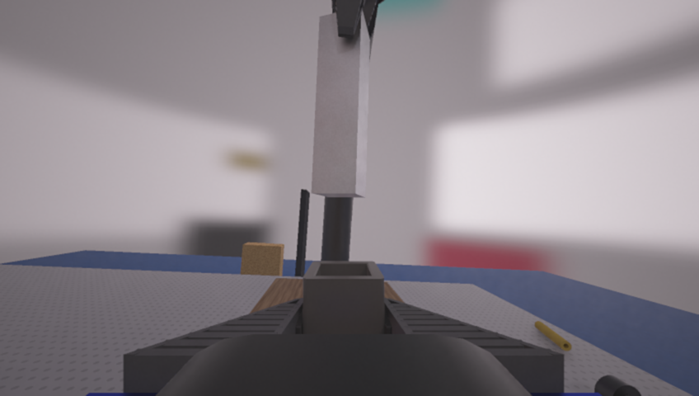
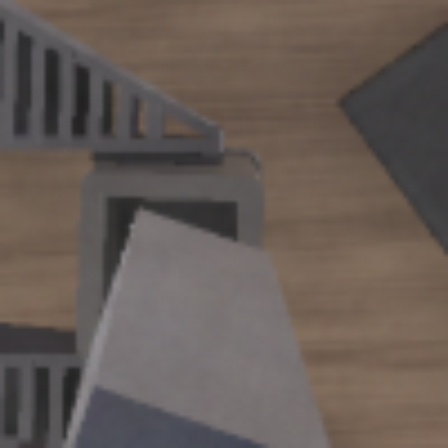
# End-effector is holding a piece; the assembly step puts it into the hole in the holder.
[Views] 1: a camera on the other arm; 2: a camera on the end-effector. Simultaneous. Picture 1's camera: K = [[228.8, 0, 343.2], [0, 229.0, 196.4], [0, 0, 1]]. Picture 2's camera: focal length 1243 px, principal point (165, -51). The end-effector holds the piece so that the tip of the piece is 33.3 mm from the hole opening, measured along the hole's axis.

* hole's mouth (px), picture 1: (343, 268)
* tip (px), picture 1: (340, 195)
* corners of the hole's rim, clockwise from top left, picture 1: (320, 262), (366, 262), (372, 275), (314, 275)
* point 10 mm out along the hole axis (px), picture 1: (343, 246)
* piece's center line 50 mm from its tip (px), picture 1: (343, 93)
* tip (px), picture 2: (181, 296)
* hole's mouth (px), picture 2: (169, 267)
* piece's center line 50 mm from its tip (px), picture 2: (178, 409)
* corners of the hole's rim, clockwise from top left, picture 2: (105, 197), (238, 201), (235, 338), (100, 333)
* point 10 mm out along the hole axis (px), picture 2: (168, 278)
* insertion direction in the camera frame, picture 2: [0.03, 0.08, 1.00]
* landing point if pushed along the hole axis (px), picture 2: (185, 257)
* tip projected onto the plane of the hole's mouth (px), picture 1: (339, 267)
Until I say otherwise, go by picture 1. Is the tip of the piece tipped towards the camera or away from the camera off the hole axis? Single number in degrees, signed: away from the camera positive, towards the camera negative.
-0.6
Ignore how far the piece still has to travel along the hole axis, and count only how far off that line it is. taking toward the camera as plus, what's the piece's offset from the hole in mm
-2.6 mm
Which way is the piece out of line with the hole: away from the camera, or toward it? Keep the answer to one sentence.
It is out of line away from the camera.
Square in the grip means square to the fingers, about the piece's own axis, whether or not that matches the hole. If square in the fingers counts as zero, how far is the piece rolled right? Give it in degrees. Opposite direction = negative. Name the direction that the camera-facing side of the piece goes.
-17.1
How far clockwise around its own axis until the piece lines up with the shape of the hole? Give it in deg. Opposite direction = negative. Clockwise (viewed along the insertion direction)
-17.1
